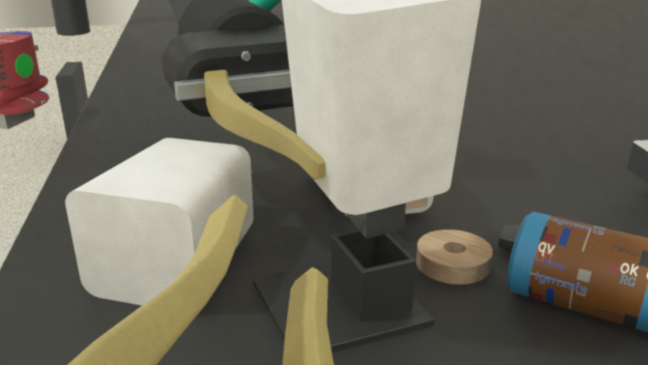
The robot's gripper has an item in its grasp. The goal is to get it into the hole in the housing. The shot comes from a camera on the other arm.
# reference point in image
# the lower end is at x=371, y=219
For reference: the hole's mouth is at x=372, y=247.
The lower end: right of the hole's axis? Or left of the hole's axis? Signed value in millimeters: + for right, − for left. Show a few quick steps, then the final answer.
Lower end at x=371, y=219, hole at x=372, y=247
Gap along the axis ≈ 12.5 mm
Pushed straight in, it lands at x=370, y=244
Its miss has a component of 2.1 px left
Scale that way ≈ 2.35 px/mm
Offset = 2.1 / 2.35 = 0.9 mm
=> -0.9
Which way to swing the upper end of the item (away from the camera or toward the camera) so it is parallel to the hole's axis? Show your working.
Lower end at x=371, y=219
50 mm back along its center line: x=373, y=108
If it were straight, that would be at x=376, y=103
The difference has a component of 4.3 px toward the camera
At about 0.82 px/mm, that's 4.3 / 0.82 = 5.2 mm
Its upper end leans asin(5.2 / 50) = 6° that way, so its lower end points away from the camera
=> away
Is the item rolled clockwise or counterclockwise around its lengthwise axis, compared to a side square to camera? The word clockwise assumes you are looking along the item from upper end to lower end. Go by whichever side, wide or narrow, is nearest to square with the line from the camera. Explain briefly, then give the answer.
Across its lower end, its midline runs from x=353, y=223 to x=389, y=214
Square to the camera, that would run from x=351, y=218 to x=391, y=219
So it's rolled about 27° counterclockwise
=> counterclockwise
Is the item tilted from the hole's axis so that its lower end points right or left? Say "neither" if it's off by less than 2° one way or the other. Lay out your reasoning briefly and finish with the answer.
Lower end at x=371, y=219
50 mm back along its center line: x=373, y=108
If it were straight, that would be at x=376, y=103
The difference has a component of 2.8 px left
At about 2.64 px/mm, that's 2.8 / 2.64 = 1.1 mm
Its upper end leans asin(1.1 / 50) = 1° that way, so its lower end points right
=> neither
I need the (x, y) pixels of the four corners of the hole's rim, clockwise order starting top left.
x=337, y=236, x=379, y=228, x=410, y=258, x=364, y=268
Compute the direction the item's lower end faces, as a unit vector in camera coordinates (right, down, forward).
[0.03, 0.84, 0.54]
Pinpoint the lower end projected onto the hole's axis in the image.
x=373, y=221
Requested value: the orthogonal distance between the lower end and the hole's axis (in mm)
2.2 mm
